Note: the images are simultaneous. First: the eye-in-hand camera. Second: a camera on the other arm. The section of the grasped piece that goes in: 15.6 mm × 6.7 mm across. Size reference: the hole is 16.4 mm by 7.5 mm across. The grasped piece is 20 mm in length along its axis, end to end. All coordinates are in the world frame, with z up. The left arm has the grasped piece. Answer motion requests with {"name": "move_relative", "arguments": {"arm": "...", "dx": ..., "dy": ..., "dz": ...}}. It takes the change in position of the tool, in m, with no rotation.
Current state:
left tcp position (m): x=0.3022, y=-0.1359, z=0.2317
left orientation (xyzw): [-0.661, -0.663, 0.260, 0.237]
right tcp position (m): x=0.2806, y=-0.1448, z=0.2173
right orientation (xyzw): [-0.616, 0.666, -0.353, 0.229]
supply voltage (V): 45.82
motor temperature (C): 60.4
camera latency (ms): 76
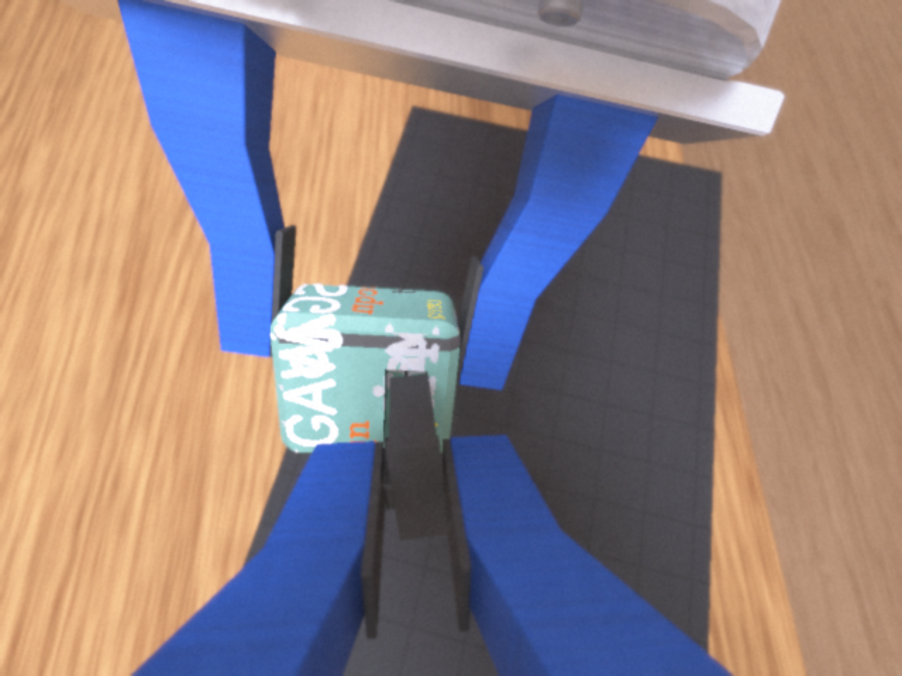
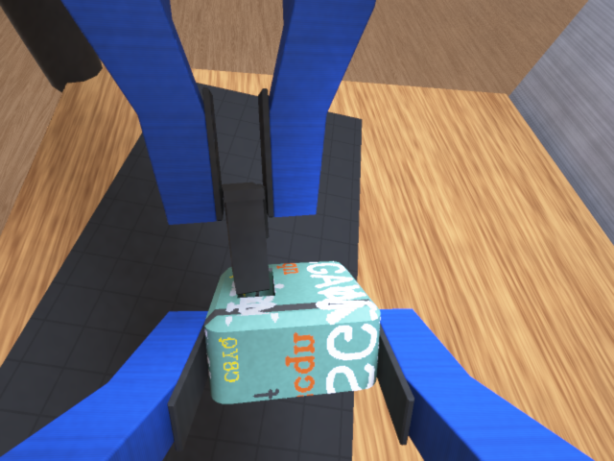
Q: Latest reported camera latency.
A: 76 ms

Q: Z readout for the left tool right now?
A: 0.2317 m
